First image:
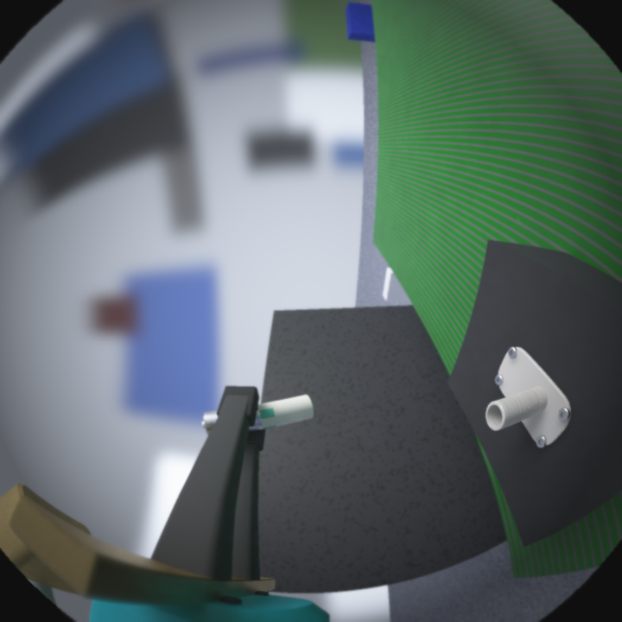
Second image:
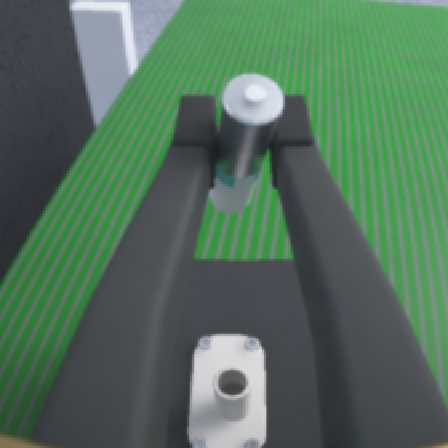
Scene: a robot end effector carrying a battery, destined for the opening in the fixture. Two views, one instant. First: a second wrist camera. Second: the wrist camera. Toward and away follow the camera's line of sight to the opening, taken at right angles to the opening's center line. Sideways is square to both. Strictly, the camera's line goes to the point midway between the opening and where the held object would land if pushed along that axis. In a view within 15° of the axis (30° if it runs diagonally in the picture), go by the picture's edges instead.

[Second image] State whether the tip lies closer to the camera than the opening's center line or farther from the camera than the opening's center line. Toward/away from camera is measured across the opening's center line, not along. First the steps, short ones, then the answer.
The second image: tip at (230, 194), opening at (232, 382)
The first image: tip at (309, 406), opening at (494, 416)
Let g be the gap along the axis, d the offset away from the second image's camera, and s the offset to the right in the second image
s ≈ 2.1 mm
In the second image it looks 46.9 mm out along the axis: 0.33 g + 0.94 d - 0.02 s = 46.9
In the first image it looks 69.8 mm out along the axis: 0.76 g + 0.35 d - 0.55 s = 69.8
Solving: g = 83.9 mm, d = 20.5 mm
Answer: farther
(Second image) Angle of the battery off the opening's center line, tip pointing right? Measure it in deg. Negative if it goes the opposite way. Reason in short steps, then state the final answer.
Tip at (230, 194)
30 mm back along its center line: (244, 137)
If it were straight, that would be at (227, 97)
The difference has a component of 14.4 px right
At about 4.88 px/mm, that's 14.4 / 4.88 = 3.0 mm
Its rear end leans asin(3.0 / 30) = 6° that way, so its tip points left
Answer: -6
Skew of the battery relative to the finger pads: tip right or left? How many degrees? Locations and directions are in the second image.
left, 7°
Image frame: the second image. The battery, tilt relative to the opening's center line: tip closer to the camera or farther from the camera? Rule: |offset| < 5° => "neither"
farther
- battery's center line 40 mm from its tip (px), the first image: (215, 423)
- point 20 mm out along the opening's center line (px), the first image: (461, 426)
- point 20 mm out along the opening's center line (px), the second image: (230, 363)
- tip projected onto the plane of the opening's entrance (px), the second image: (235, 335)
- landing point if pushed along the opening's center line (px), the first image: (476, 385)
